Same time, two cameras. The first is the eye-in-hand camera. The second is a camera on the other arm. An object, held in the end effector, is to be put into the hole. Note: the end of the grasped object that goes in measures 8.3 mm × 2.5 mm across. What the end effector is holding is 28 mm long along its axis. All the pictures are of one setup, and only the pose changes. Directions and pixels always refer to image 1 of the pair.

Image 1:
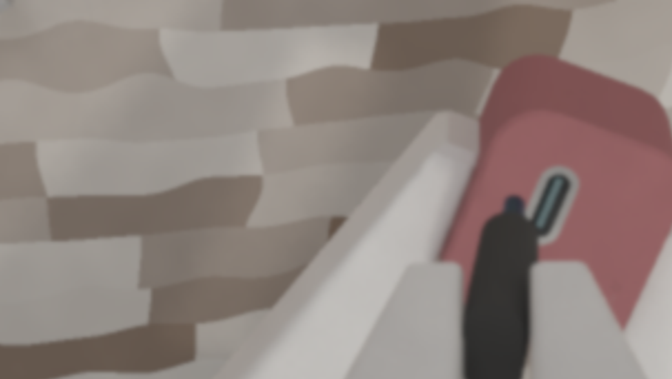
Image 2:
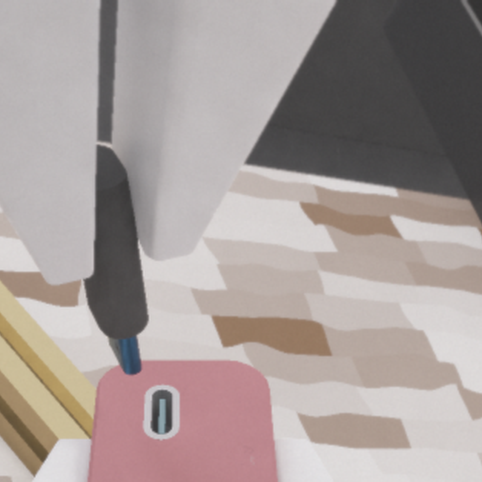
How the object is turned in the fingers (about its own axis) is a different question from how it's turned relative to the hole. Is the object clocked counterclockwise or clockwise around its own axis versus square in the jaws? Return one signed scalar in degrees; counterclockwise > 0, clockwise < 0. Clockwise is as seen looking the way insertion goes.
0
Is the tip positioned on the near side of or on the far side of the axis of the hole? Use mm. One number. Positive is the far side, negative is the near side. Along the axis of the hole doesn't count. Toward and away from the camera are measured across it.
-1.9
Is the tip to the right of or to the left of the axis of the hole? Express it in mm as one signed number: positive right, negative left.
-4.1
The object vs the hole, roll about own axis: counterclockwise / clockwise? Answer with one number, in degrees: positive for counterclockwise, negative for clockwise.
21
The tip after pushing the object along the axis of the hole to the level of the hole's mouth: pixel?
x=514, y=191
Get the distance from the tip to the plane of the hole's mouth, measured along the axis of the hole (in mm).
9.7 mm

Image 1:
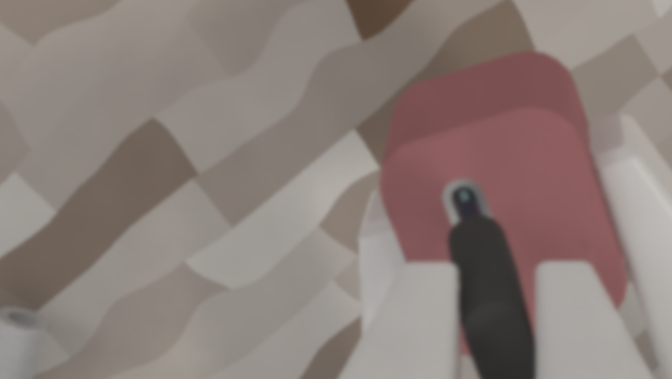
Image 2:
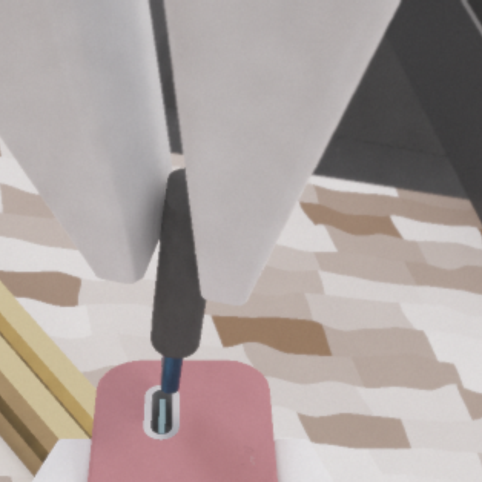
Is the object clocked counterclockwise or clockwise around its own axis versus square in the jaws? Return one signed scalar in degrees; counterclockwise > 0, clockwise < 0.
17
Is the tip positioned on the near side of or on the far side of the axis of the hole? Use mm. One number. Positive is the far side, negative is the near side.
-1.4
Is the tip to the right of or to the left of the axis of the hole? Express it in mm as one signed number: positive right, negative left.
0.7
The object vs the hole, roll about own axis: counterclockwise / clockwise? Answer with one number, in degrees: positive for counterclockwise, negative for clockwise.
-1
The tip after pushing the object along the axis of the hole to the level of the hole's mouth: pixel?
x=478, y=208
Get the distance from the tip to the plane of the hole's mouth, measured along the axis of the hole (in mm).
6.0 mm

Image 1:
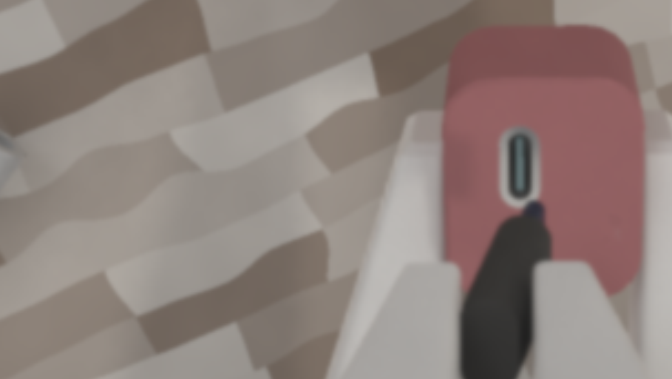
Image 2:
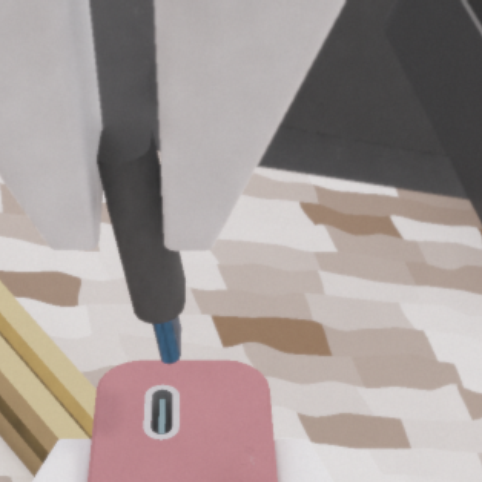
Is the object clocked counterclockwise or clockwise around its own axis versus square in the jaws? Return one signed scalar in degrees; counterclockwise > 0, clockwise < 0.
0
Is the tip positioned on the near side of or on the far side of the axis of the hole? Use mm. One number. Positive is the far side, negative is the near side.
2.2
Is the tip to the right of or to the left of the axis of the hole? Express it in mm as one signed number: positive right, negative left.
1.5
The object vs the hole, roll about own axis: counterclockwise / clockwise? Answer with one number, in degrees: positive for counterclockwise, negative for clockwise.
0
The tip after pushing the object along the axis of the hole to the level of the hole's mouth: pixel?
x=533, y=183
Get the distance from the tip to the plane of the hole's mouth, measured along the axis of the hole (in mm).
13.7 mm
